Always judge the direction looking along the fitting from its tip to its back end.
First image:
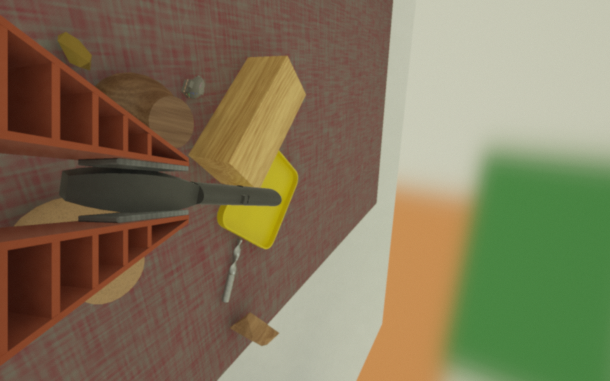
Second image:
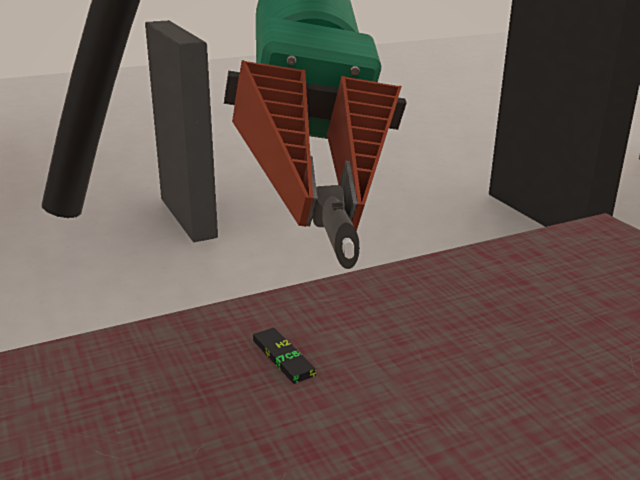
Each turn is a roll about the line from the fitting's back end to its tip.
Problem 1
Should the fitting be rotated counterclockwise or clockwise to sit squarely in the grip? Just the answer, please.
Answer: Clockwise
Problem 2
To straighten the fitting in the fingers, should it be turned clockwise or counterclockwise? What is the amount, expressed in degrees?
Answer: Clockwise, 13 deg
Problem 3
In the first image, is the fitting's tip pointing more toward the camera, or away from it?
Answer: Away
